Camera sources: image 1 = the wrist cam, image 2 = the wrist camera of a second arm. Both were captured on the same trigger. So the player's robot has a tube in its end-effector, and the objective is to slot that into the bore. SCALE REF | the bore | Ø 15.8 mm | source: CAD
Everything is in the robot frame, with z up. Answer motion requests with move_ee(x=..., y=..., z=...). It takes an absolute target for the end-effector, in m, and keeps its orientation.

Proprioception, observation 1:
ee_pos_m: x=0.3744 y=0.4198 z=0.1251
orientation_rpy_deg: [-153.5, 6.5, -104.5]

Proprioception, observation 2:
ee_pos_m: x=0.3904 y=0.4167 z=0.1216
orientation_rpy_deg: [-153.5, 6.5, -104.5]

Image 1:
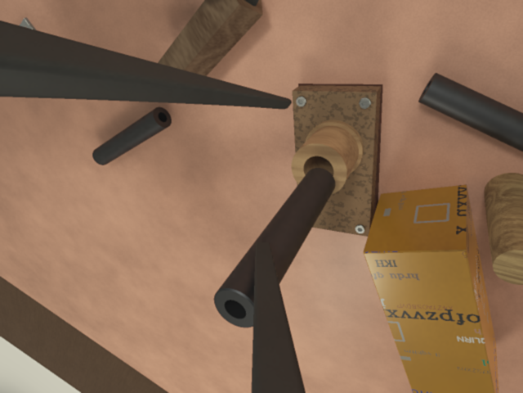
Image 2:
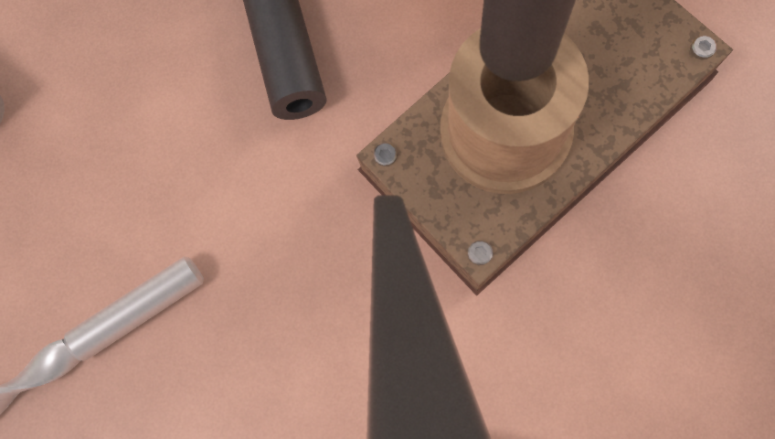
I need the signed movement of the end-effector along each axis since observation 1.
x=0.0160 y=-0.0031 z=-0.0035
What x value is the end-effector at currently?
0.3904
